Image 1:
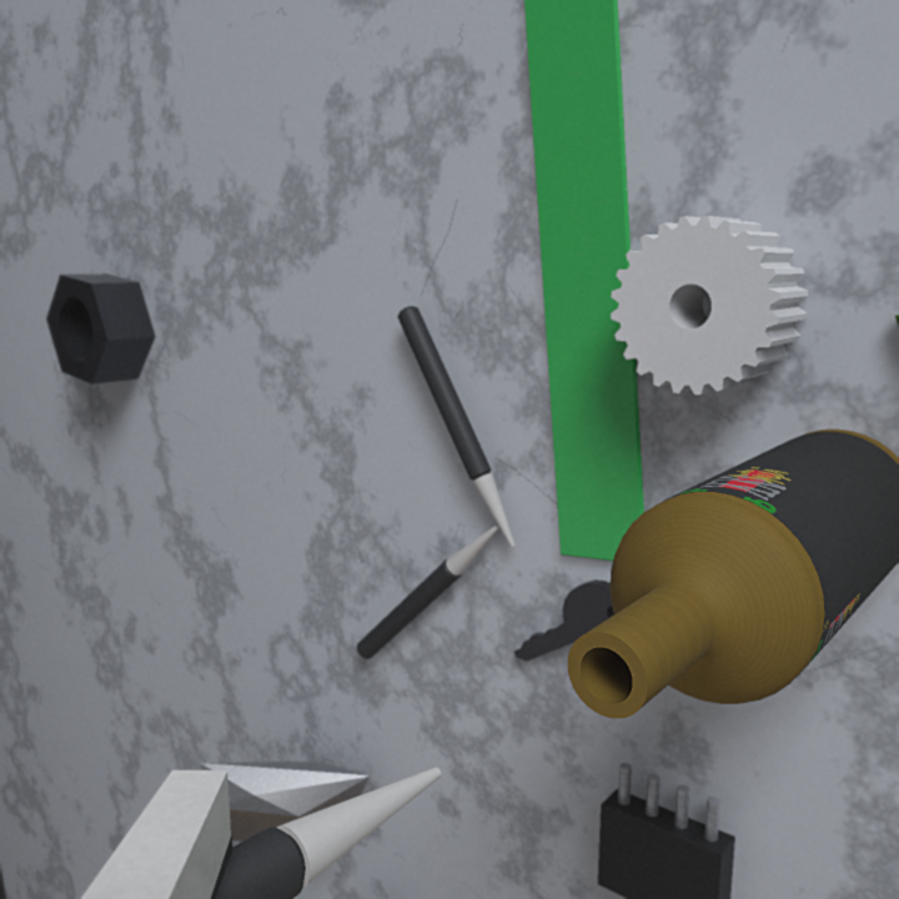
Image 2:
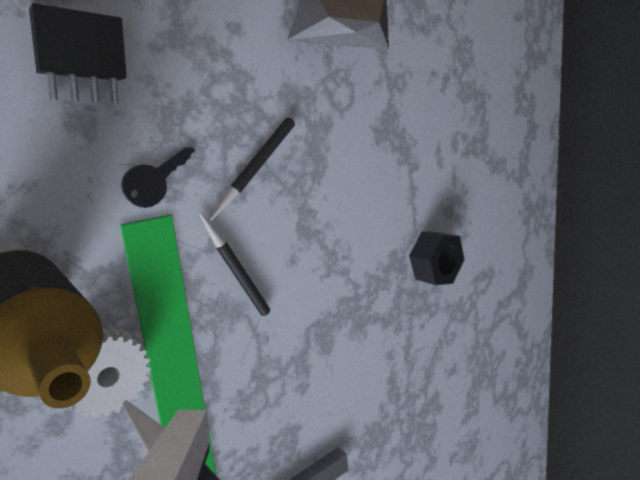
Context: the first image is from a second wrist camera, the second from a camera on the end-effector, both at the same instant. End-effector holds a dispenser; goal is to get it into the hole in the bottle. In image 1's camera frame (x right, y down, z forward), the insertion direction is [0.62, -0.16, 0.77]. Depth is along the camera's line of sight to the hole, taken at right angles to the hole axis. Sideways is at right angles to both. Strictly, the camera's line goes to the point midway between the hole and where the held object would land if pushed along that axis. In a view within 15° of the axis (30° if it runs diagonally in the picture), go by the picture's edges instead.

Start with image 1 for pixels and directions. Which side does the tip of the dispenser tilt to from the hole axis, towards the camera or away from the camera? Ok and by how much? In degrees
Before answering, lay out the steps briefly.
If it were straight, the dispenser would be seen about 49° from end-on
It's seen about 50° from end-on
Its back end leans 50 - 49 = 1° away from the camera, so its tip points towards the camera
Answer: towards, 1 degree

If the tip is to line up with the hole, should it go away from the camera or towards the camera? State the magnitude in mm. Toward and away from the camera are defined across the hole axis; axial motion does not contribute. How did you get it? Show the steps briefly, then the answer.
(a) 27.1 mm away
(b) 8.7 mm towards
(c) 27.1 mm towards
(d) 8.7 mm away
Image 1: tip at (437, 772), hole at (606, 675)
Image 2: tip at (125, 402), hole at (65, 386)
Let g be the gap along the axis, d the offset away from image 1's camera, and s the offset downward in image 1
s ≈ -2.3 mm
In image 1 it looks 22.0 mm out along the axis: 0.6 g + 0.8 d + 0.01 s = 22.0
In image 2 it looks 9.1 mm out along the axis: 0.45 g - 0.46 d - 0.77 s = 9.1
Solving: g = 25.1 mm, d = 8.7 mm
Answer: b
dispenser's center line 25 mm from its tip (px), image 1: (255, 877)
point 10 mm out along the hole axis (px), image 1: (565, 705)
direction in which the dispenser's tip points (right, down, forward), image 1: [0.67, -0.12, 0.73]
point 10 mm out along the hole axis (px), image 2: (74, 403)
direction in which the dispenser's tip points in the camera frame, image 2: [-0.67, -0.18, 0.72]
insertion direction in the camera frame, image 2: [-0.62, -0.16, 0.77]
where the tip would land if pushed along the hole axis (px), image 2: (96, 361)
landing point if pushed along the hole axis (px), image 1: (554, 690)
